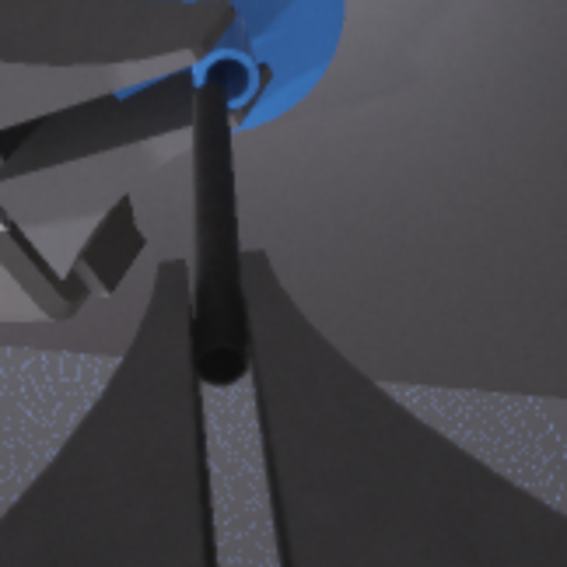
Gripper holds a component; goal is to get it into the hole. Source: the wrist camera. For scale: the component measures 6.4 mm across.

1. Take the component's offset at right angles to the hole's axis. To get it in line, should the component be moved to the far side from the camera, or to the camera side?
To the camera side, 1.7 mm.
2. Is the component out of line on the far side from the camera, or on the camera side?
On the far side from the camera, 1.7 mm.
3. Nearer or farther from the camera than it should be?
farther
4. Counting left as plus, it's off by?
3.6 mm
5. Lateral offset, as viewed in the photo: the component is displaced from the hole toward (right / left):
Left
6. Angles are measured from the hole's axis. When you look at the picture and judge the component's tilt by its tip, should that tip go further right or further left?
The tip should go further left.
